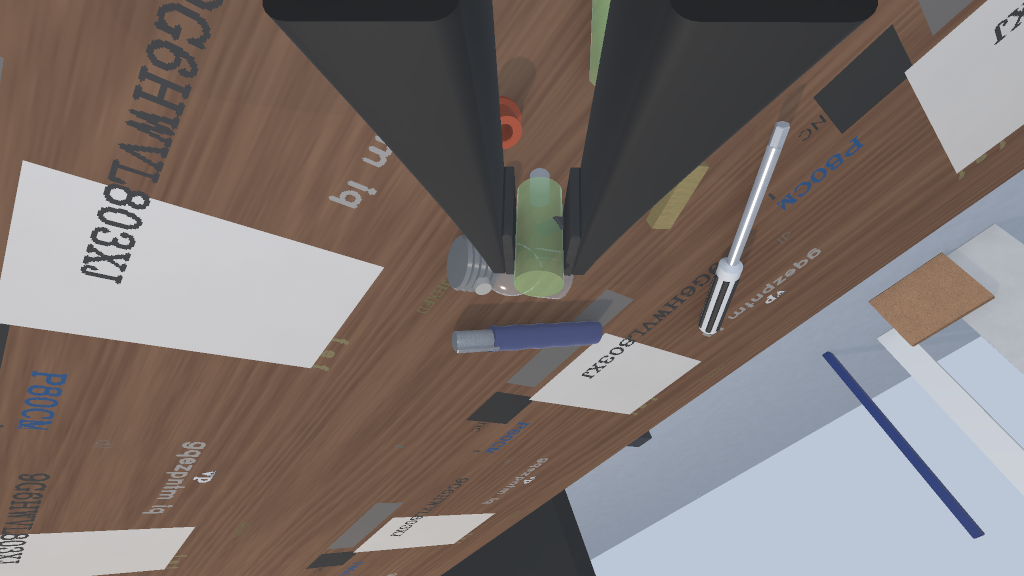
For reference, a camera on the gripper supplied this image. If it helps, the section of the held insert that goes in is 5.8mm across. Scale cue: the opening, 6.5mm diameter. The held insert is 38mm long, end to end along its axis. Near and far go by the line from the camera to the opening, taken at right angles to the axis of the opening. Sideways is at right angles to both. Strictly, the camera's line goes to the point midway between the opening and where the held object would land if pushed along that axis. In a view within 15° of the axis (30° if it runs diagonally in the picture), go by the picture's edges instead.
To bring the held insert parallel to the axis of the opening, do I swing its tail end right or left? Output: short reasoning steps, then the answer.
Tip at (539, 174)
30 mm back along its center line: (539, 258)
If it were straight, that would be at (576, 242)
The difference has a component of 40.7 px left
At about 3.83 px/mm, that's 40.7 / 3.83 = 10.6 mm
Its tail end leans asin(10.6 / 30) = 21° that way, so its tip points right
Final answer: Right

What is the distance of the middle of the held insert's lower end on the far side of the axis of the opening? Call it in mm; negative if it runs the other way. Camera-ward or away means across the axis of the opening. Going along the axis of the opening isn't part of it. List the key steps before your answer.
Tip at (539, 174), opening at (504, 133)
Gap along the axis ≈ 29.2 mm
Pushed straight in, it lands at (511, 123)
Its miss has a component of 4.7 px closer to the camera
Scale that way ≈ 2.54 px/mm
Offset = 4.7 / 2.54 = 1.9 mm
Final answer: -1.9

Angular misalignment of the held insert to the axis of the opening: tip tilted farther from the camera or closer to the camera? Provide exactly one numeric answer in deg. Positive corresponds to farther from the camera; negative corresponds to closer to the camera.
-1

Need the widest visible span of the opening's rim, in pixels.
19 px

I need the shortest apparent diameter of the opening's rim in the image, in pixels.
16 px

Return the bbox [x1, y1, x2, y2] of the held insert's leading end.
[529, 167, 549, 181]

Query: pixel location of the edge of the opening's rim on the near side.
(500, 125)

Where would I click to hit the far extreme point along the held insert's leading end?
(543, 181)

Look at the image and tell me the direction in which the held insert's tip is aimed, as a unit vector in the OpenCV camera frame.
[0.03, -0.85, 0.52]
